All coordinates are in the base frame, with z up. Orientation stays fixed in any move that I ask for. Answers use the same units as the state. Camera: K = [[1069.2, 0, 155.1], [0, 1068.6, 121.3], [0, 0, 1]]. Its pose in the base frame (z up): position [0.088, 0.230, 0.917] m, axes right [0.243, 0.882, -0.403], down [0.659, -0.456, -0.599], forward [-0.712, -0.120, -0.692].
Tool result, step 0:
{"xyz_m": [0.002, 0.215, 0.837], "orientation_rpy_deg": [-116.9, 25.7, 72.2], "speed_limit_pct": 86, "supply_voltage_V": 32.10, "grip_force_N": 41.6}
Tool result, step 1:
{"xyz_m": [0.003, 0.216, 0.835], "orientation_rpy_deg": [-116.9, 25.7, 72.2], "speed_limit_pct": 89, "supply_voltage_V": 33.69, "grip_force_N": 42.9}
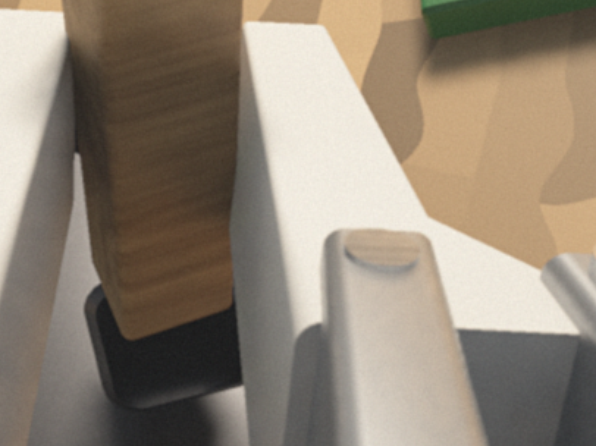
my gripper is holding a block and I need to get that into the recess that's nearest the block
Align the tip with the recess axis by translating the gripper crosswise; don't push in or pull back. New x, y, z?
[0.002, 0.217, 0.835]

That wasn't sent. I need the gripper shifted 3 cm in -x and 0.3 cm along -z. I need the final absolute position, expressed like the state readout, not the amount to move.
[-0.027, 0.216, 0.832]

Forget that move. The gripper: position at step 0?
[0.002, 0.215, 0.837]
